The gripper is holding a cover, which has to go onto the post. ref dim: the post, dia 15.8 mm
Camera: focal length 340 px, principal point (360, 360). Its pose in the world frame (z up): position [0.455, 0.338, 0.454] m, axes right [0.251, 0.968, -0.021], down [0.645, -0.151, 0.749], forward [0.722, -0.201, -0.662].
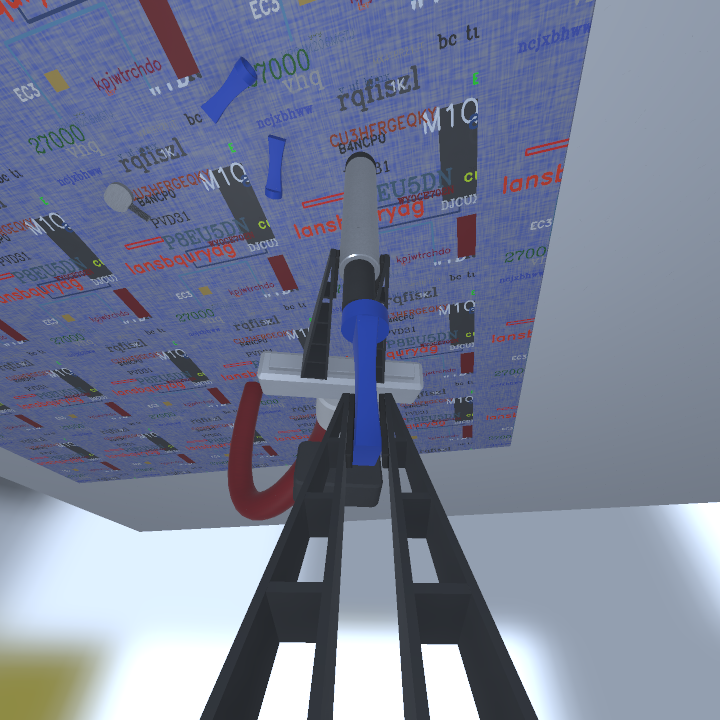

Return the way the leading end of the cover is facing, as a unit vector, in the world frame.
[-0.10, 0.01, -0.99]
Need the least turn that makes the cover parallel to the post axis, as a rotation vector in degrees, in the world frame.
[0, 0, 0]
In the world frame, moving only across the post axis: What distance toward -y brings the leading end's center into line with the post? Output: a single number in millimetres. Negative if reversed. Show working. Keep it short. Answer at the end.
Move to the right ≈ -3.0 mm, along [0.25, 0.97, -0.01]
Move away from the viewer ≈ 0.2 mm, along [0.96, -0.25, -0.10]
y: -3.0 × 0.97 + 0.2 × -0.25 = -3.0 mm
=> 3.0
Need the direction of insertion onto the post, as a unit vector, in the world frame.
[-0.10, 0.01, -0.99]
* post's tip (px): (358, 311)
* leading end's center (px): (365, 315)
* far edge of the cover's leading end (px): (364, 330)
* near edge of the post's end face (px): (358, 298)
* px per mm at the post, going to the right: 2.2
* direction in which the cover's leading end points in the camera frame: [0.01, -0.81, 0.58]
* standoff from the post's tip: 2.8 mm
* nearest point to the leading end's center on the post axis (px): (358, 315)
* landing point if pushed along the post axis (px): (365, 311)
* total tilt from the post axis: 0 degrees
